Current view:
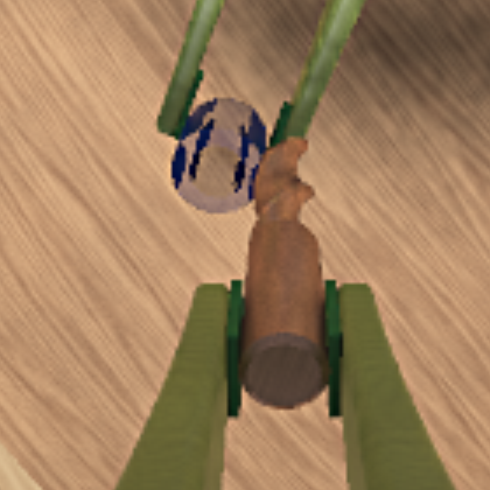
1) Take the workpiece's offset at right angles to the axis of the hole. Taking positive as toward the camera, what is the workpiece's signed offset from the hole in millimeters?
+11.4 mm
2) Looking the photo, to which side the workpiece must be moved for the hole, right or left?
Left
